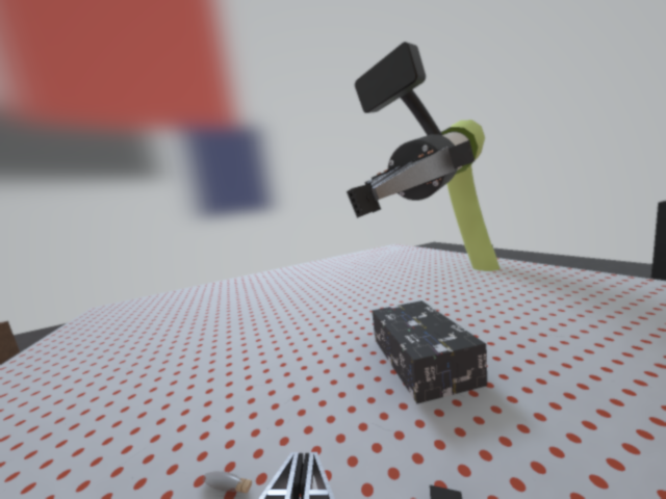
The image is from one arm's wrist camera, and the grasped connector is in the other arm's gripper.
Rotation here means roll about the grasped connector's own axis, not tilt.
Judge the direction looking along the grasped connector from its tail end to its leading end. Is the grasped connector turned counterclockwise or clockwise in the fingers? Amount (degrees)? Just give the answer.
clockwise, 7°
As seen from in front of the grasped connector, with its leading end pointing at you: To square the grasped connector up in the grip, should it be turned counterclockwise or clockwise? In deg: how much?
clockwise, 7°
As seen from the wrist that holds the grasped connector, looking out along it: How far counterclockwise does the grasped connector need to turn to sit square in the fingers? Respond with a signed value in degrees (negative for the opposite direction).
+7
